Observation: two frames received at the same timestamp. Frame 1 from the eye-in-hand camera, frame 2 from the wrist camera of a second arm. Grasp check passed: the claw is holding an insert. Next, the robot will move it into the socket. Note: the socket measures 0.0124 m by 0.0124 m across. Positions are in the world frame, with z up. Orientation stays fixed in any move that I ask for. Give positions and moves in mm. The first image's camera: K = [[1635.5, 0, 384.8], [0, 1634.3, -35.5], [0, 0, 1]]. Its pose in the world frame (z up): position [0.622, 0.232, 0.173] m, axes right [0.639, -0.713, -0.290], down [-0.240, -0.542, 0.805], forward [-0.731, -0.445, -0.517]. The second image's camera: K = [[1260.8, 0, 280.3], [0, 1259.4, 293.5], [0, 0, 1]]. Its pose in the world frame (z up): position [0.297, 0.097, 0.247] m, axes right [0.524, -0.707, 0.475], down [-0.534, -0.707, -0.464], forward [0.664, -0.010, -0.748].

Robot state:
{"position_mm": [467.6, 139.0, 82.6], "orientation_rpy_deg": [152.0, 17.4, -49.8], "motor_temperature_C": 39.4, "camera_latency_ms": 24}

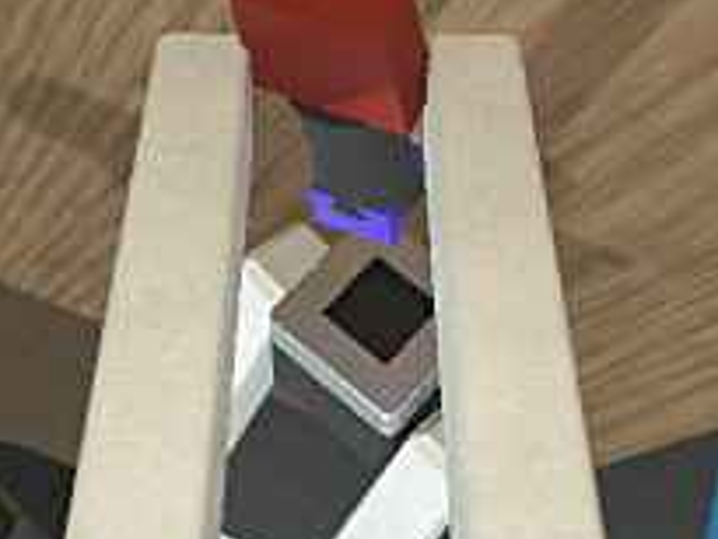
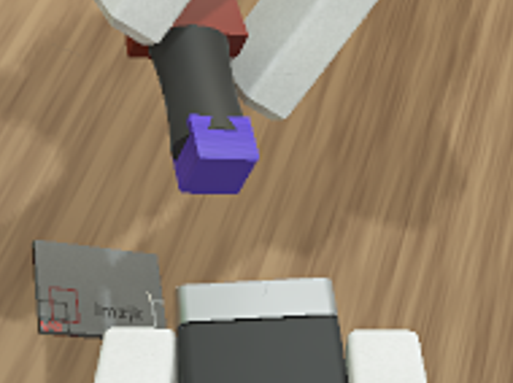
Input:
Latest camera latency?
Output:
24 ms

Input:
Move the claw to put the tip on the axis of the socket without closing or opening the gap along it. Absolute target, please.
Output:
[469.1, 137.5, 83.6]
